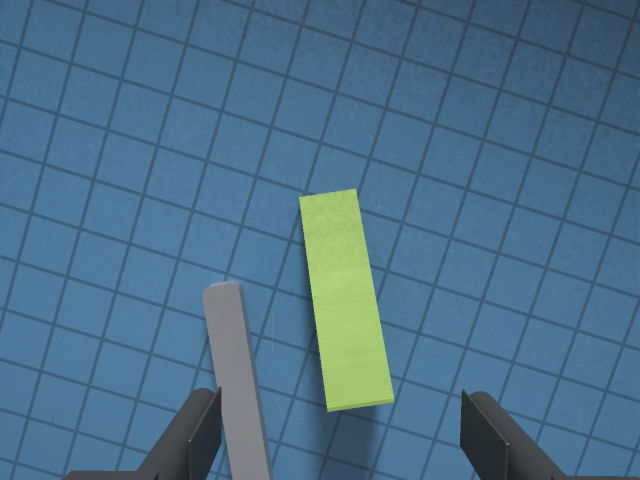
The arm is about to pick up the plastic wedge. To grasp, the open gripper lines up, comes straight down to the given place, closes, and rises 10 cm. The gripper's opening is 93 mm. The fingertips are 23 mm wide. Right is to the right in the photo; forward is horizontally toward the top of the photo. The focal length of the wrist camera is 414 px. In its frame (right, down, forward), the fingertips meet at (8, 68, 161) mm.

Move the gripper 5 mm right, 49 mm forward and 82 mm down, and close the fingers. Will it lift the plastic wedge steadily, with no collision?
Yes.

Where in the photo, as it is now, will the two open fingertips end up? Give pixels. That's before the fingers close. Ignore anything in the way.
(261, 263) and (422, 265)

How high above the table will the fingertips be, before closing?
7 mm
